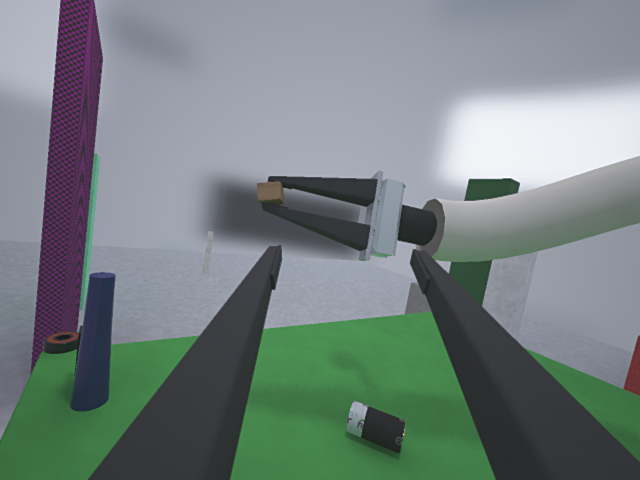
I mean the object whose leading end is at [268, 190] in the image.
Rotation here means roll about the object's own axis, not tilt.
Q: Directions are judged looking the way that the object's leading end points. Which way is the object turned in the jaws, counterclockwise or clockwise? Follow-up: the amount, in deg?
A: 14° clockwise
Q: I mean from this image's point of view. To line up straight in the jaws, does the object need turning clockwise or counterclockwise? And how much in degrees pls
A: 14° clockwise
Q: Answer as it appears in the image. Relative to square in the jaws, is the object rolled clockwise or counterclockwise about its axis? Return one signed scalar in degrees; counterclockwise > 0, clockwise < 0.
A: 14
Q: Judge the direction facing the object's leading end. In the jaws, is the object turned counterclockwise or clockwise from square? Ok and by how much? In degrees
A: 14° counterclockwise
